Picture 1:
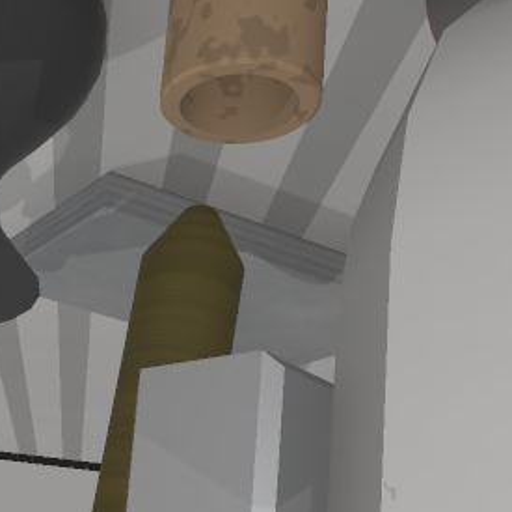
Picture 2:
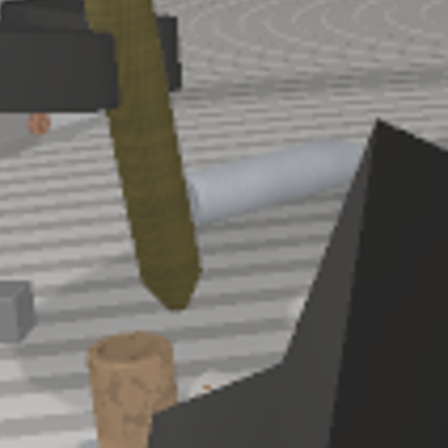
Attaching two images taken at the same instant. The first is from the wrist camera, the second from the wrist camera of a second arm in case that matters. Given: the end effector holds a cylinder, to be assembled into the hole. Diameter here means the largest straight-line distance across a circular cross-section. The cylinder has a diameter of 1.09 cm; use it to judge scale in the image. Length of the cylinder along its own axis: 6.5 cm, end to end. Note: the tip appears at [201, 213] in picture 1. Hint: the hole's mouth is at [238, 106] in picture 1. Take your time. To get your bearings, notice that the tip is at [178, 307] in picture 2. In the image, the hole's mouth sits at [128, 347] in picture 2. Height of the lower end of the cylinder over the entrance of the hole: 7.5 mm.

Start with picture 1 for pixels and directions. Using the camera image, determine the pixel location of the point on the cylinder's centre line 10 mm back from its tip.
[187, 294]

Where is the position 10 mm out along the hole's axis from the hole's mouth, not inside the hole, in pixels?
[231, 195]

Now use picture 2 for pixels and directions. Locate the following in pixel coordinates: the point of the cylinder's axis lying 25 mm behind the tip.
[152, 178]

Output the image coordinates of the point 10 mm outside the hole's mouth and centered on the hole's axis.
[122, 296]

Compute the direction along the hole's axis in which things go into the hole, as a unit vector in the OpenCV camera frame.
[0.05, 0.93, 0.37]

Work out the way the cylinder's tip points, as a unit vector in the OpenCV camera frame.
[0.13, 0.88, 0.45]

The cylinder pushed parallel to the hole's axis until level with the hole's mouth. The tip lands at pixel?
[182, 346]

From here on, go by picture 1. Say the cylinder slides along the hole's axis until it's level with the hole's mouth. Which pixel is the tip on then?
[206, 152]

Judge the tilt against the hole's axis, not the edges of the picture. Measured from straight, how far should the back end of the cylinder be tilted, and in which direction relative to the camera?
5.8°, away from the camera

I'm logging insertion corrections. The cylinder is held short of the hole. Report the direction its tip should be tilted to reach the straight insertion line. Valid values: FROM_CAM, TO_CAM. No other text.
TO_CAM

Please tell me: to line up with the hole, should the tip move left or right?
right

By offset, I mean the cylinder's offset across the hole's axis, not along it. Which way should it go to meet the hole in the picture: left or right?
Right

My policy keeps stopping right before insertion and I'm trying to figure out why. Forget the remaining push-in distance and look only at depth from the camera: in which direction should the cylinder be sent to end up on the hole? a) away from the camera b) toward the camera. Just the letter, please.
b

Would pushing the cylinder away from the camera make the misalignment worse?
Yes

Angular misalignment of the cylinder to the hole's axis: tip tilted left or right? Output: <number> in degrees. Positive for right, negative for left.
+4.2
